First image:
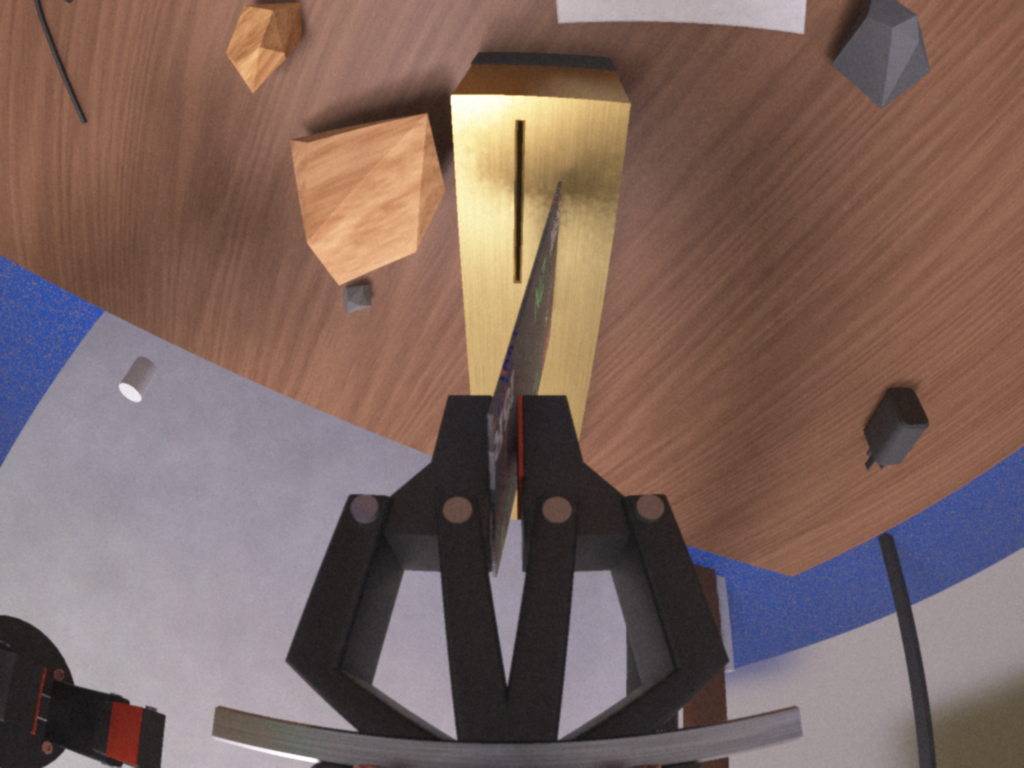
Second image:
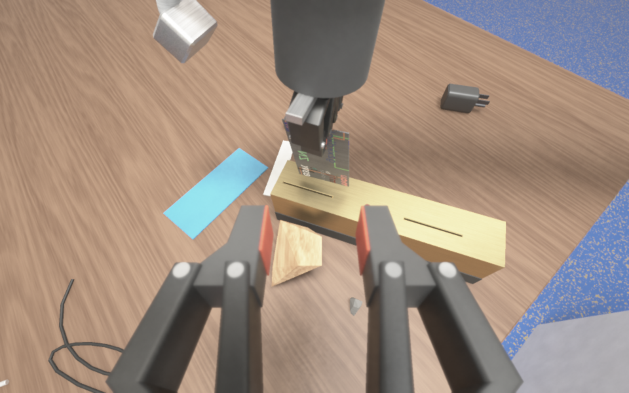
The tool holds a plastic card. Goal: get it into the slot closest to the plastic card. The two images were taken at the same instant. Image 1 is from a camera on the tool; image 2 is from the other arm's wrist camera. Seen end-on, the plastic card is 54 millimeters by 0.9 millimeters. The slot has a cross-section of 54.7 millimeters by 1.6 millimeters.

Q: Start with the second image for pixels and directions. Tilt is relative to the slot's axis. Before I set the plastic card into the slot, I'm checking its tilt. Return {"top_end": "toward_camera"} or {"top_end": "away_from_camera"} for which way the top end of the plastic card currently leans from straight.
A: {"top_end": "toward_camera"}
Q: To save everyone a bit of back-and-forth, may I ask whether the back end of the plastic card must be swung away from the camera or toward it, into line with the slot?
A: Away
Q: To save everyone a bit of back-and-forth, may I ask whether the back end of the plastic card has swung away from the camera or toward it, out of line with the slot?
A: Toward
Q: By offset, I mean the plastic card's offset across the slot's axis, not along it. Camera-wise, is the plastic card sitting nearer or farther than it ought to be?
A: farther
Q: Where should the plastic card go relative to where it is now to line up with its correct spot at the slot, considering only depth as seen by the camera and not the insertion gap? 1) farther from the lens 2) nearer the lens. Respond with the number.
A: 2
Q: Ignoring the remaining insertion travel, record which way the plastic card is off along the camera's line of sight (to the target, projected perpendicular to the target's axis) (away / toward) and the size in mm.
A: Away, 5.7 mm
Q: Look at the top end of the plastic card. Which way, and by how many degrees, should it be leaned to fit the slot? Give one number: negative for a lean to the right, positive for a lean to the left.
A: -6°
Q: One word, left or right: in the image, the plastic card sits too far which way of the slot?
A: right
